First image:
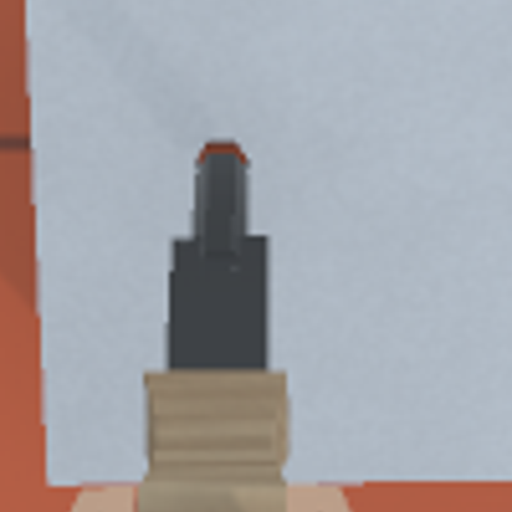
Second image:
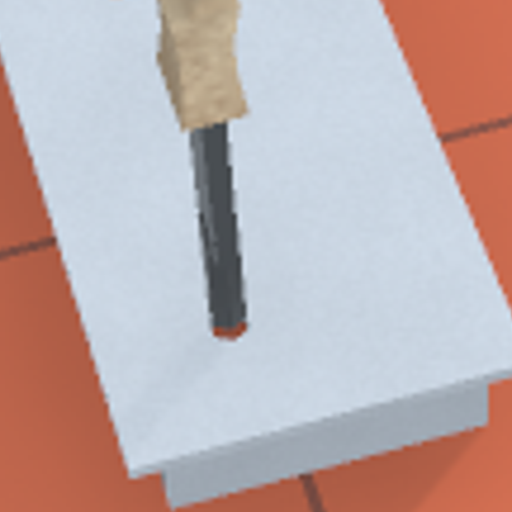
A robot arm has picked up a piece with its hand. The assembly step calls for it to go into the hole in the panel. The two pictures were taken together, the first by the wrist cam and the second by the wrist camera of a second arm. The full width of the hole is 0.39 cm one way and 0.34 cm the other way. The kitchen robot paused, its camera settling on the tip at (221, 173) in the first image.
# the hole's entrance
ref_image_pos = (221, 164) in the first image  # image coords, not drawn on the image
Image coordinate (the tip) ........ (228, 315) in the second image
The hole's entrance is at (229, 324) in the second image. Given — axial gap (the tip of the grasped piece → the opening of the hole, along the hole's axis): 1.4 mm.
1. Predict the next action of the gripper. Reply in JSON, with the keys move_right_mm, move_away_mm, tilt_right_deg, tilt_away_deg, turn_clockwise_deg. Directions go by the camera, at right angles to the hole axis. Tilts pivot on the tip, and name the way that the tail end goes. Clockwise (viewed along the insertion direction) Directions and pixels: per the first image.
{"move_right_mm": 0.0, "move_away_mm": 0.0, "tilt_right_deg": 0, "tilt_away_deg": 0, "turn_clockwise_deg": 0}
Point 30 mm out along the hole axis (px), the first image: (217, 383)
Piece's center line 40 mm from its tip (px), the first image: (215, 483)
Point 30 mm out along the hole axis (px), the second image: (206, 115)
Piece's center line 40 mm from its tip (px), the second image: (196, 23)
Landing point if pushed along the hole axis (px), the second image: (229, 324)
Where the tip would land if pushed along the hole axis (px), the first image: (221, 164)
